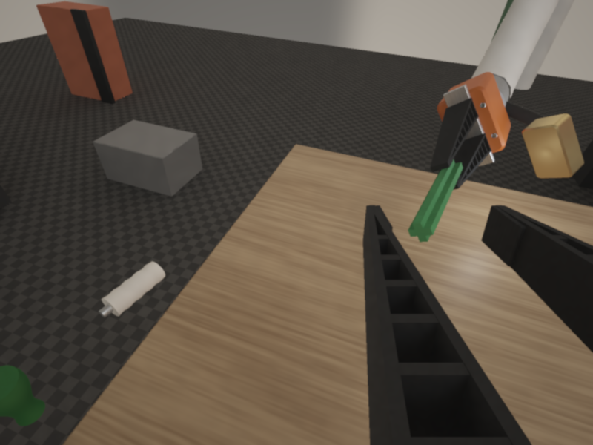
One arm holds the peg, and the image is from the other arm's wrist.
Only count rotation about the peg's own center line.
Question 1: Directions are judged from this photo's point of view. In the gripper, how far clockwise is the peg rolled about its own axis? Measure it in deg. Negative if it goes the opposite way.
5.0
